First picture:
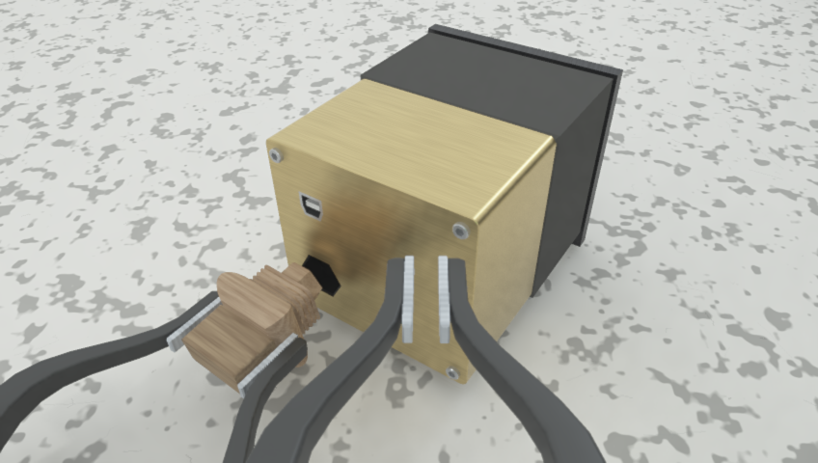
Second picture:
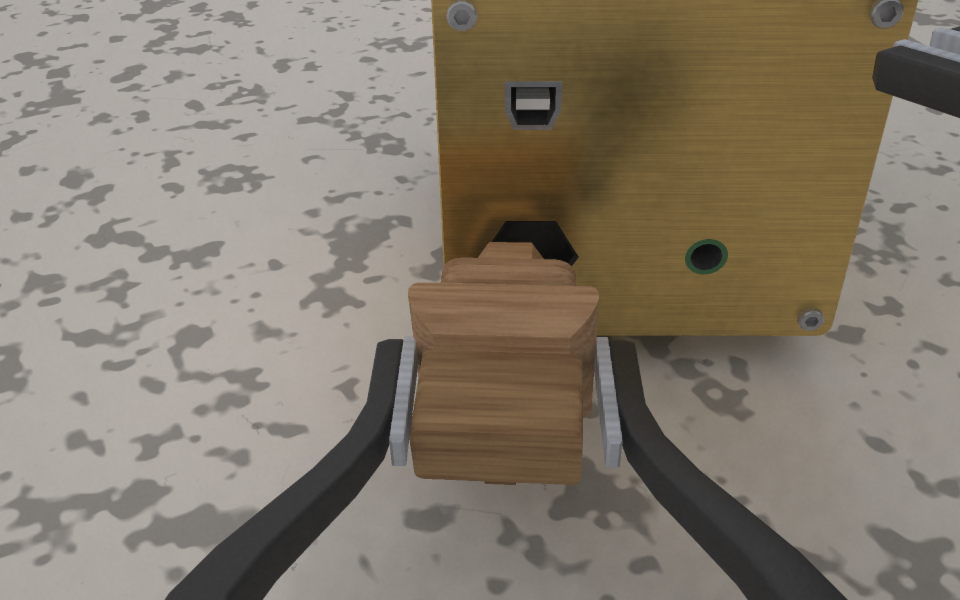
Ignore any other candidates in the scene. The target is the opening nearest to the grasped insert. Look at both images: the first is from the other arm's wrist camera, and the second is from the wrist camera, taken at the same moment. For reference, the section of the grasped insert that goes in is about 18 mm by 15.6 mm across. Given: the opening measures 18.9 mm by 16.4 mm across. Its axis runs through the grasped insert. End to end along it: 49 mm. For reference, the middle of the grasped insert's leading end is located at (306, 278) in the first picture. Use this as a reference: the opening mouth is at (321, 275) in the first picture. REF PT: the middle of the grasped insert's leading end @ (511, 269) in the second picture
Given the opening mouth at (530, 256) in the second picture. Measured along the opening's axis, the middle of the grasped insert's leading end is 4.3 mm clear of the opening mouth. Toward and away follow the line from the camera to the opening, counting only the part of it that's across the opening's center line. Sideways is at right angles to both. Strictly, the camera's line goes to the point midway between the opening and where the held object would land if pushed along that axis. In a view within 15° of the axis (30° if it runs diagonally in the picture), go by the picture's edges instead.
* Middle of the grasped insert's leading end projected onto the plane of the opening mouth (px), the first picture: (313, 272)
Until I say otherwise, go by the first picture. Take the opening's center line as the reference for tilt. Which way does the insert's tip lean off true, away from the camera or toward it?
Toward
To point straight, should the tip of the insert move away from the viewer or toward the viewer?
away
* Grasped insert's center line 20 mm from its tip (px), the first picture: (270, 313)
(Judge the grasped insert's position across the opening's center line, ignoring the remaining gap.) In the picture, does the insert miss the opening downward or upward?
It misses upward in the picture.
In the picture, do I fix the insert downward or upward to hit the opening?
Fix it downward in the picture.
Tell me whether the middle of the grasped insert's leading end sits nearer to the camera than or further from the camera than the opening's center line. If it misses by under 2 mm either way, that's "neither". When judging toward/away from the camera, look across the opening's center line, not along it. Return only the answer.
Further
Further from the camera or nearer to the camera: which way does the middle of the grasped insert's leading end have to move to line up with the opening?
Nearer
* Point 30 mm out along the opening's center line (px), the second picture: (533, 346)
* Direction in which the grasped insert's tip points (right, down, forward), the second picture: [0.08, -0.69, 0.72]
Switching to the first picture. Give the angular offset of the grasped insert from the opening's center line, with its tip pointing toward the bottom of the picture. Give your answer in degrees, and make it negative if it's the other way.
-2
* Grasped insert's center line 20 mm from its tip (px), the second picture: (505, 338)
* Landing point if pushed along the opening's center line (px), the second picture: (511, 258)
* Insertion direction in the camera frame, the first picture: [0.56, -0.54, 0.63]
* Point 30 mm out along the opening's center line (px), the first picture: (267, 323)
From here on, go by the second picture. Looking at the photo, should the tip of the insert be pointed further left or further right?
It should be pointed further left.
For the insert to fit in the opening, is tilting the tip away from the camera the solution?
Yes
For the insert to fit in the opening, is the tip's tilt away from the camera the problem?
No
